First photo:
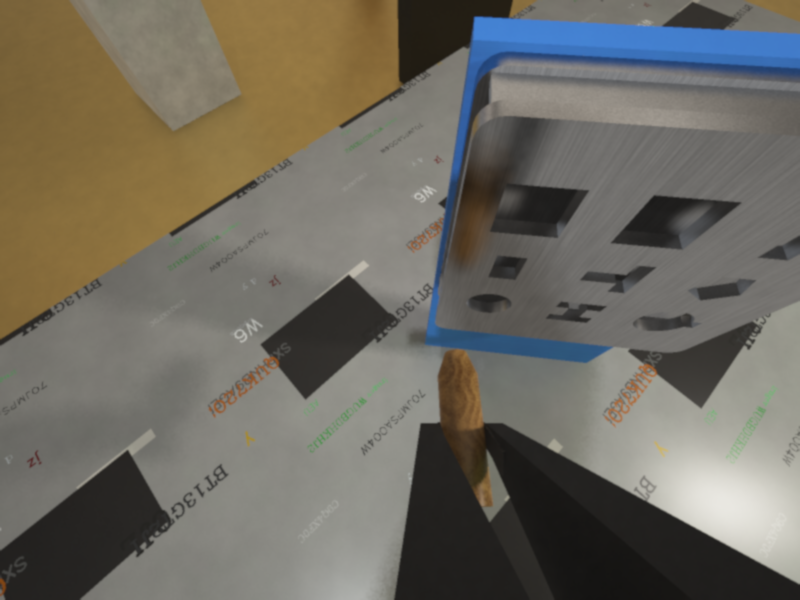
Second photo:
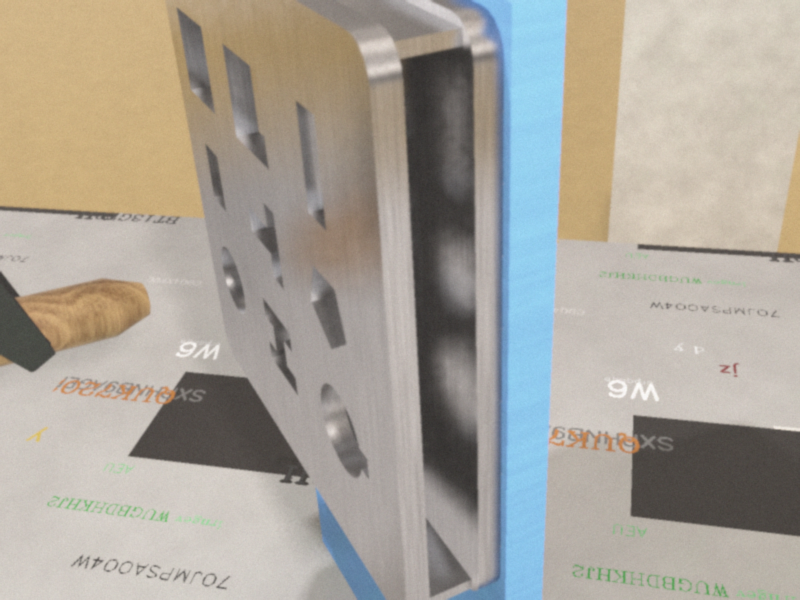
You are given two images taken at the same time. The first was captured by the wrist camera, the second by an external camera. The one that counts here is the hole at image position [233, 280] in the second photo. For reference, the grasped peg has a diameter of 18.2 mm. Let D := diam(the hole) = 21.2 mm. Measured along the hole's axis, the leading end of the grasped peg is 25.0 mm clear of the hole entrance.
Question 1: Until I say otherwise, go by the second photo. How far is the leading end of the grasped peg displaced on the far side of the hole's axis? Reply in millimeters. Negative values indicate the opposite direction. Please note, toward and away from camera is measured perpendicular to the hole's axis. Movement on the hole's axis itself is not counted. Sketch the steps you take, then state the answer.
The second photo: leading end at [144, 298], hole at [233, 280]
The first photo: leading end at [455, 353], hole at [488, 303]
Let g be the gap along the axis, d the offset away from the second photo's camera, and s the offset downward in the second photo
s ≈ -1.8 mm
In the second photo it looks 27.5 mm out along the axis: 0.98 g + 0.2 d = 27.5
In the first photo it looks -14.9 mm across the axis (right is positive): -0.95 d + 0.32 s = -14.9
Solving: g = 25.0 mm, d = 15.1 mm
So: 15.1

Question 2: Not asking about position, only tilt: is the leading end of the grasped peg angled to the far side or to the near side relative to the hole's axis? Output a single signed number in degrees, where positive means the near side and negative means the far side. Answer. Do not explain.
-9

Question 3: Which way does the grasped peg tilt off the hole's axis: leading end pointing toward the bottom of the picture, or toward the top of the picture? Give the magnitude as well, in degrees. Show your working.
Leading end at [144, 298]
30 mm back along its center line: [45, 323]
If it were straight, that would be at [44, 327]
The difference has a component of 3.6 px toward the top of the picture
At about 3.41 px/mm, that's 3.6 / 3.41 = 1.1 mm
Its back end leans asin(1.1 / 30) = 2° that way, so its leading end points toward the bottom of the picture
So: down, 2°
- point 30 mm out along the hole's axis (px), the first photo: [487, 364]
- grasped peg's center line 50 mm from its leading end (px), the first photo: [465, 469]
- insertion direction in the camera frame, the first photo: [0.12, -0.90, 0.42]
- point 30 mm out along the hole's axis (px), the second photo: [134, 307]
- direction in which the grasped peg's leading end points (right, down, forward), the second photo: [0.83, -0.24, 0.51]
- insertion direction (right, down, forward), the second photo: [0.89, -0.28, 0.36]
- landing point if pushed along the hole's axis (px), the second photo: [222, 277]
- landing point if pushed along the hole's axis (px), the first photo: [458, 305]

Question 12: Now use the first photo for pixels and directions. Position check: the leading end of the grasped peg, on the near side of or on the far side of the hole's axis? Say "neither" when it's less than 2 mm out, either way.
far side
